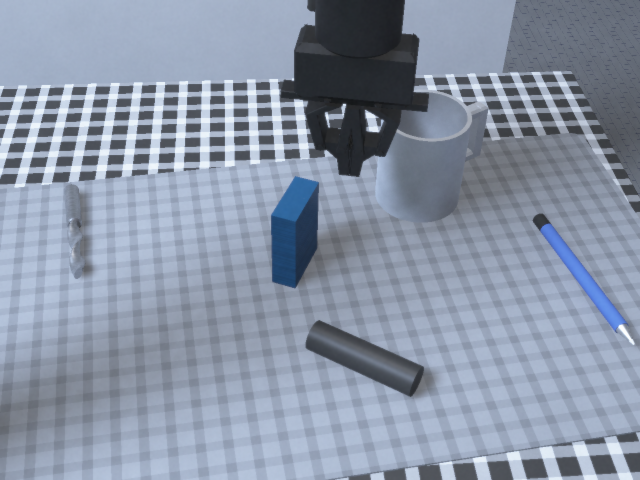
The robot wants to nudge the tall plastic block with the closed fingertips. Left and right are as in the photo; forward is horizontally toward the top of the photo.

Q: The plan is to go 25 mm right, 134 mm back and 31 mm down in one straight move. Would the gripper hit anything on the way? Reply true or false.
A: false
